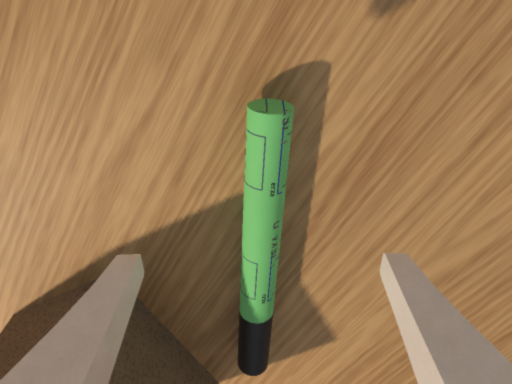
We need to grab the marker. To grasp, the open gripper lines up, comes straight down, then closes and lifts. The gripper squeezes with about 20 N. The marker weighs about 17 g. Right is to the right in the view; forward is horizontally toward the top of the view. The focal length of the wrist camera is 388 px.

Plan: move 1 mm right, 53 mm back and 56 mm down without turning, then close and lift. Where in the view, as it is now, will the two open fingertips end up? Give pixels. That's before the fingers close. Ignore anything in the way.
(195, 267) and (330, 266)

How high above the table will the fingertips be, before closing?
6 mm

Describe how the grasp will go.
It's held firmly, and lifts cleanly.
